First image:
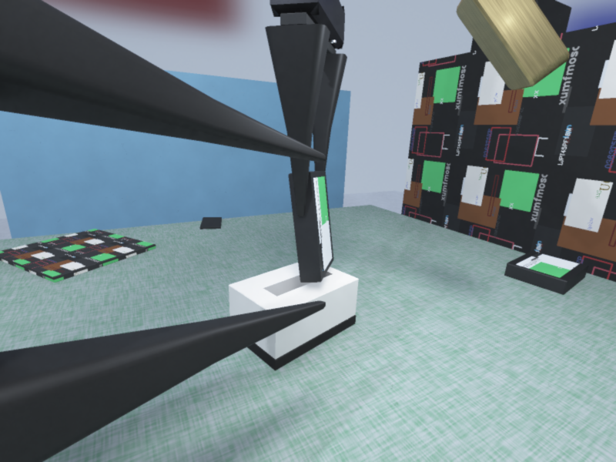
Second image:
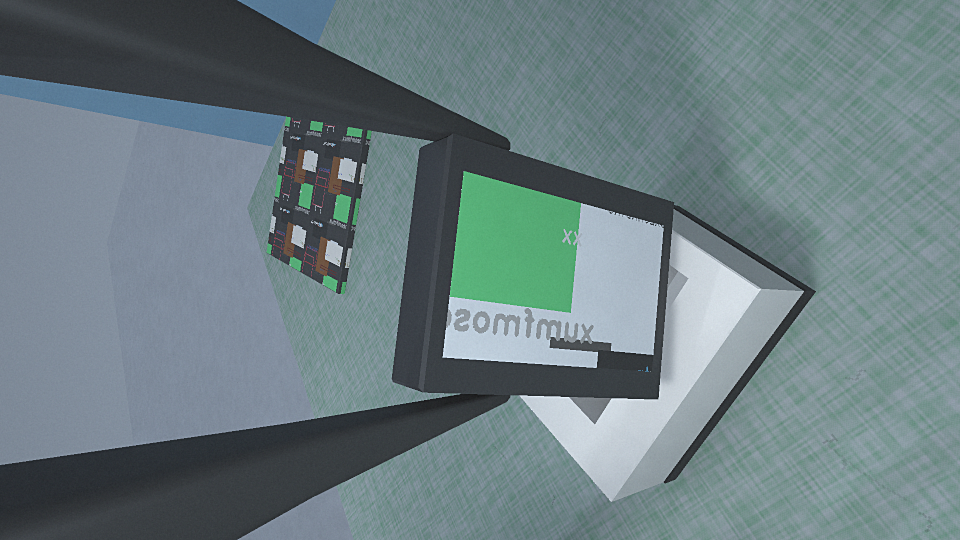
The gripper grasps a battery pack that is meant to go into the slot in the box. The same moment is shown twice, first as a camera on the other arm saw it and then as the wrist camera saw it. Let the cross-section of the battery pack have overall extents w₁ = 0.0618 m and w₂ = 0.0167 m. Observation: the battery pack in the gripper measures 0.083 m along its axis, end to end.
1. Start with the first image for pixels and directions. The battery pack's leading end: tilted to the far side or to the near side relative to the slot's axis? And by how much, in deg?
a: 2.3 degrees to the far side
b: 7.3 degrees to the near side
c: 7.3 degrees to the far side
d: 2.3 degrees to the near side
b

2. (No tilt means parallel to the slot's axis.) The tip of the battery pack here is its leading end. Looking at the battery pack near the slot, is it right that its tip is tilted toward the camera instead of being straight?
Yes

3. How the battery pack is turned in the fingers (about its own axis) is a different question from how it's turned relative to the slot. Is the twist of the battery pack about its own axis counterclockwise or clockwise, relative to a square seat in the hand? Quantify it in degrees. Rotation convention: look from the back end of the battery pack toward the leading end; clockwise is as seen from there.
Counterclockwise, 1.0 degrees

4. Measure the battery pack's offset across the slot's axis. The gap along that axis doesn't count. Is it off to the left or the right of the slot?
right

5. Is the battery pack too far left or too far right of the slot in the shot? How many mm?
Right, 15.4 mm
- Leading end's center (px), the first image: (318,270)
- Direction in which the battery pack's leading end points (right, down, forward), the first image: [0.10, 0.98, 0.16]
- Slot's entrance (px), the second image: (620,339)

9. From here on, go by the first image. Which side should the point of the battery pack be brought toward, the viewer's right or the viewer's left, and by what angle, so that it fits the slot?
The viewer's left, 8.1°

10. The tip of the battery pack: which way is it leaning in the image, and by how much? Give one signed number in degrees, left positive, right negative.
-8.1°
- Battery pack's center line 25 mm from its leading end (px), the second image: (591,289)

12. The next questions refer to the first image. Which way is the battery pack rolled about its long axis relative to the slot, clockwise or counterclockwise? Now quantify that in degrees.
Counterclockwise, 33.2 degrees
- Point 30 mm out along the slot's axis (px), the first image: (301,246)
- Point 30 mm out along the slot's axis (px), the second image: (565,343)
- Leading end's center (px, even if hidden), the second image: (647,299)
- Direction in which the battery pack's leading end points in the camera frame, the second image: [0.83, 0.14, 0.54]
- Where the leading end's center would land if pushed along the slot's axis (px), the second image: (654,299)
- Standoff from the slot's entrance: 0.44 cm
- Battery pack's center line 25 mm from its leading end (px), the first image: (315,242)
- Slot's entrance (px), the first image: (300,280)

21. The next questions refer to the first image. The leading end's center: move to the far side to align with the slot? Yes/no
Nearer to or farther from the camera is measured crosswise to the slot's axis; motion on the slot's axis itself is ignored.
No

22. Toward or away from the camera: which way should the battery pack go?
Toward the camera
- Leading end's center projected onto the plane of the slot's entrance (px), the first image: (318,275)
